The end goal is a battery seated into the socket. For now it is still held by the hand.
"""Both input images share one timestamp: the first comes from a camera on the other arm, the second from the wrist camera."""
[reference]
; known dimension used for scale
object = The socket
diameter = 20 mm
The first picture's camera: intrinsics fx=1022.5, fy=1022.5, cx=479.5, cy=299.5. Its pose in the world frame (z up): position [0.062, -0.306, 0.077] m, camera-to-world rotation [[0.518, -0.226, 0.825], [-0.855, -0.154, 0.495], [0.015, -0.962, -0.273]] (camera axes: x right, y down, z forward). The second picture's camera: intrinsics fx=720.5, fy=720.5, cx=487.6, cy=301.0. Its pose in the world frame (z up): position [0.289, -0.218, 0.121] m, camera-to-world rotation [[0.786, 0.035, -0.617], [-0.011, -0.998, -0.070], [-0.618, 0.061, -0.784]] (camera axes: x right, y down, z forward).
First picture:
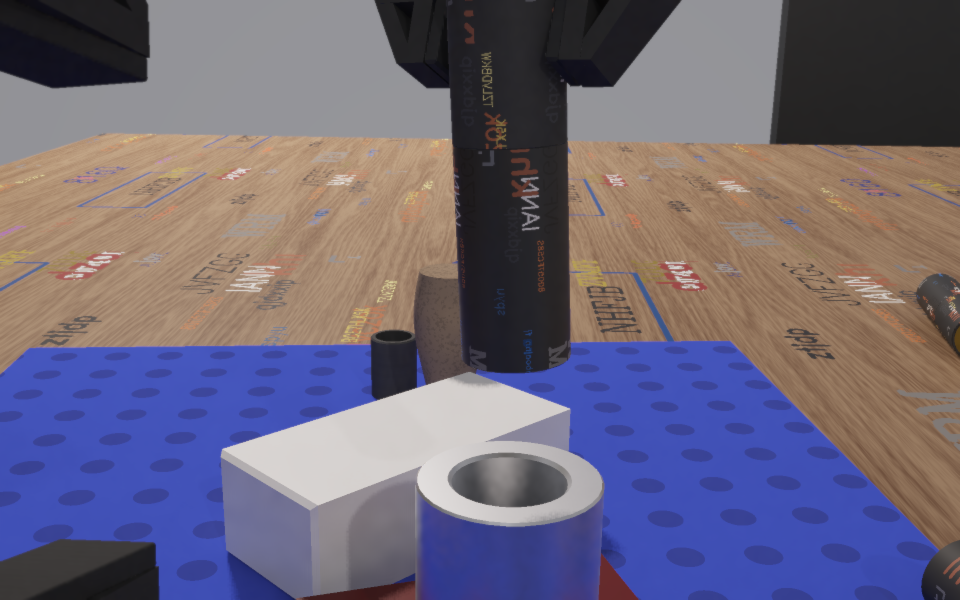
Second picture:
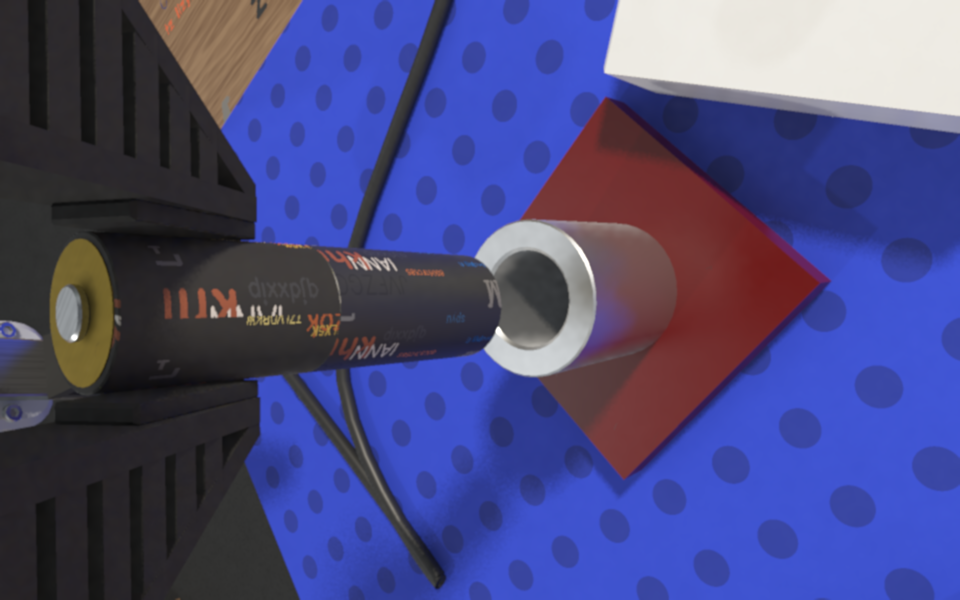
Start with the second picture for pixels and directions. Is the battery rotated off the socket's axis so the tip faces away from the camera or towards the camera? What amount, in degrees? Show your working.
If it were straight, the battery would be seen about 40° from end-on
It's seen about 41° from end-on
Its rear end leans 41 - 40 = 1° away from the camera, so its tip points towards the camera
Final answer: 1° towards

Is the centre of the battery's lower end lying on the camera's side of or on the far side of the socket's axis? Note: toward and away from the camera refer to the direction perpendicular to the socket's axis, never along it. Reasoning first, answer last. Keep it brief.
The second picture: tip at [462, 305], socket at [525, 298]
The first picture: tip at [516, 357], socket at [509, 478]
Let g be the gap along the axis, d the offset away from the second picture's camera, and s the offset downward in the second picture
s ≈ 0.1 mm
In the second picture it looks 11.5 mm out along the axis: 0.58 g + 0.82 d = 11.5
In the first picture it looks 20.0 mm out along the axis: 0.9 g - 0.4 d - 0.17 s = 20.0
Solving: g = 21.7 mm, d = -1.3 mm
Final answer: Camera's side

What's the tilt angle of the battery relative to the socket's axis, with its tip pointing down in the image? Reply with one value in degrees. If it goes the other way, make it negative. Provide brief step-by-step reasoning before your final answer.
Tip at [462, 305]
50 mm back along its center line: [205, 310]
If it were straight, that would be at [208, 331]
The difference has a component of 21.2 px up in the image
At about 7.88 px/mm, that's 21.2 / 7.88 = 2.7 mm
Its rear end leans asin(2.7 / 50) = 3° that way, so its tip points down in the image
Final answer: 3

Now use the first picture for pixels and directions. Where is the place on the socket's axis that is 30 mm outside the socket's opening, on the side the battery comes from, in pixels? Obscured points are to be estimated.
[513, 311]

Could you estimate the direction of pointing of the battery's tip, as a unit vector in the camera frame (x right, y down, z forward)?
[0.04, 0.97, 0.26]

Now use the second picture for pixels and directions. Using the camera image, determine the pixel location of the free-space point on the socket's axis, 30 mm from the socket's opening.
[426, 309]

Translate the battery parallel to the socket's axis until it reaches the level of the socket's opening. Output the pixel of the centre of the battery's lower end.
[531, 298]

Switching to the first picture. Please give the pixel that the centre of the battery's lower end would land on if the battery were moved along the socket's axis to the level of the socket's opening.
[513, 475]

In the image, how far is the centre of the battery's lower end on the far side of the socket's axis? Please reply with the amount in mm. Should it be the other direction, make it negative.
1.1

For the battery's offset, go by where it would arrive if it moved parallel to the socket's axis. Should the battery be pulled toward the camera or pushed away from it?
pulled
